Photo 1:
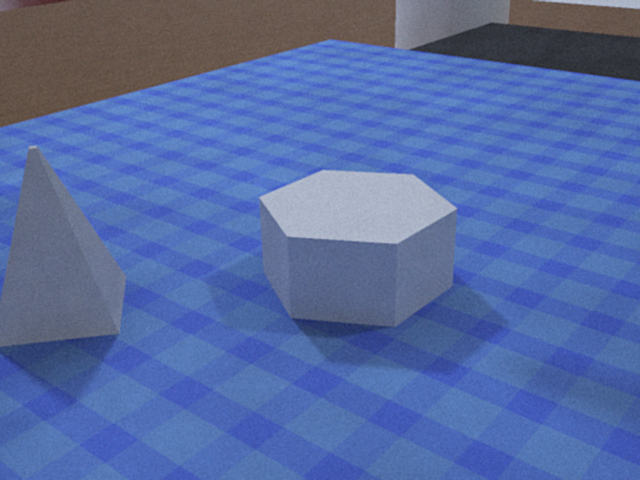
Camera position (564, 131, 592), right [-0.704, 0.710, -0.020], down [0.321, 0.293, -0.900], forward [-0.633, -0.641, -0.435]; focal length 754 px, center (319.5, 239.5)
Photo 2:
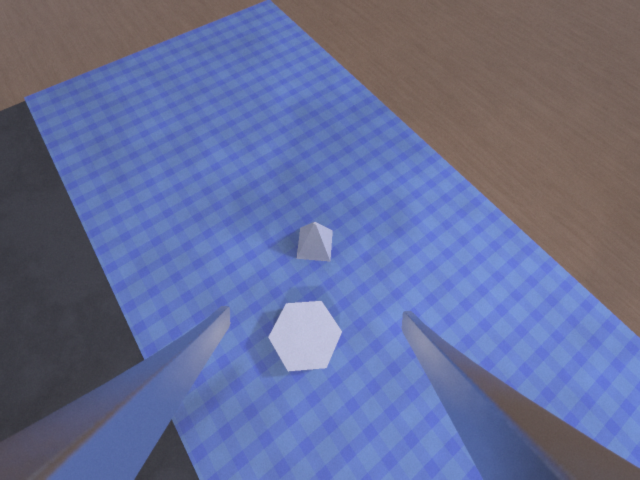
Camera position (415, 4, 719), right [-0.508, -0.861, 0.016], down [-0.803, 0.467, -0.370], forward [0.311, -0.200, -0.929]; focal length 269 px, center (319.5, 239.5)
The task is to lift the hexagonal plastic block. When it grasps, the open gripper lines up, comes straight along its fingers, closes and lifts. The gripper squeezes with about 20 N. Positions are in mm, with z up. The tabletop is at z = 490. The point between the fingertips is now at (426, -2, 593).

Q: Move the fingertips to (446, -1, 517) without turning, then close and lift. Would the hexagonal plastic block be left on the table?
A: Yes.

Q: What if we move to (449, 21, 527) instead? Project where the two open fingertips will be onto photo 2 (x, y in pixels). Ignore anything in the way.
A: (214, 313) and (327, 316)

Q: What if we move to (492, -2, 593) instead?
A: (179, 203) and (326, 208)

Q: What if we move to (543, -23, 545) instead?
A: (212, 172) and (314, 175)

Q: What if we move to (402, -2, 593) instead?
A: (253, 366) and (436, 371)
